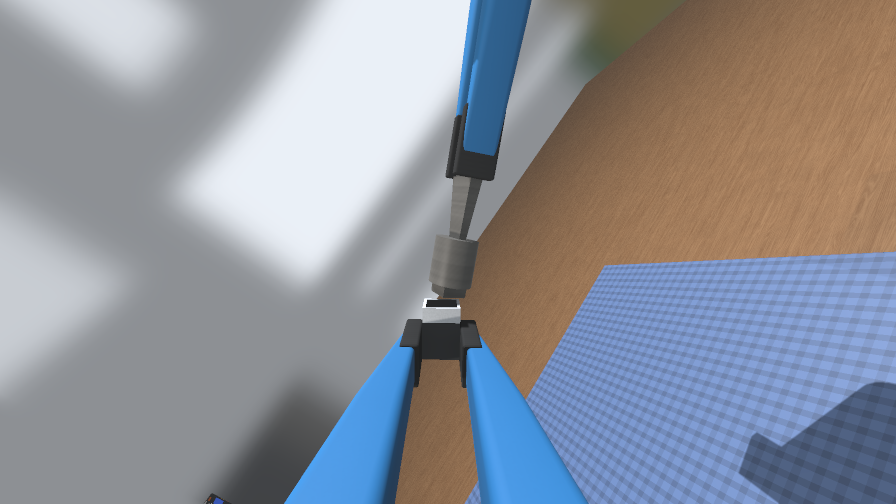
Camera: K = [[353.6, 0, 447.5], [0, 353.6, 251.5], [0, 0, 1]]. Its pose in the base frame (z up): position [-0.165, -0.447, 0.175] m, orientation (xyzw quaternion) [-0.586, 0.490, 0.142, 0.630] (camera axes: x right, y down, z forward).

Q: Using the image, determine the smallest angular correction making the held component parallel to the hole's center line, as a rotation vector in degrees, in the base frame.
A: [-5, -7, 1]
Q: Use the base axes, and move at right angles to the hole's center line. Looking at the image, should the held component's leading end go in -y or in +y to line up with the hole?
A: -y
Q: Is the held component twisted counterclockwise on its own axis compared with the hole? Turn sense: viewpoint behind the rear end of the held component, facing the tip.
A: Yes
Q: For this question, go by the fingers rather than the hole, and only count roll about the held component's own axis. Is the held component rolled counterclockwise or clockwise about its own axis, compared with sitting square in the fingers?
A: Counterclockwise
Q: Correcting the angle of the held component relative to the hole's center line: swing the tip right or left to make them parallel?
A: Right
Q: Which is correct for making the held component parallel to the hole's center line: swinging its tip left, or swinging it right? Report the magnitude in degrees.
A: Right, 8 degrees
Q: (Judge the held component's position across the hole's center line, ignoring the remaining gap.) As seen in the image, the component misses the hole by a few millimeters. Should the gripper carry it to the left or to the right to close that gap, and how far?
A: To the left, 3 mm
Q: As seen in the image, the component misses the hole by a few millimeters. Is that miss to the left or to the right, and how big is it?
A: To the right, 3 mm
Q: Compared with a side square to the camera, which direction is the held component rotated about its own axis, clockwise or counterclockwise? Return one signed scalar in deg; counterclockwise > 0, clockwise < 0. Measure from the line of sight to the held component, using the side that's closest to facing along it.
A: 32
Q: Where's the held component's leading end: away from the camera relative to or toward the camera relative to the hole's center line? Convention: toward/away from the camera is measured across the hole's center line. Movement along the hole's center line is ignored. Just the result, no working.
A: Away
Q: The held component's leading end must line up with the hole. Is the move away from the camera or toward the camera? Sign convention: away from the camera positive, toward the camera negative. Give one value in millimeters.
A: -10
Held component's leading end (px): [447, 294]
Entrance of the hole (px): [441, 303]
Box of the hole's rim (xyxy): [425, 299, 457, 307]
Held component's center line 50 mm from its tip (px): [464, 193]
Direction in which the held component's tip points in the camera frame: [-0.16, 0.98, 0.12]
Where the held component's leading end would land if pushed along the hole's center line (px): [447, 298]
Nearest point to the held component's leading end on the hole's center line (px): [441, 299]
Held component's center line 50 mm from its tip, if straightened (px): [449, 192]
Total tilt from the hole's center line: 8 degrees
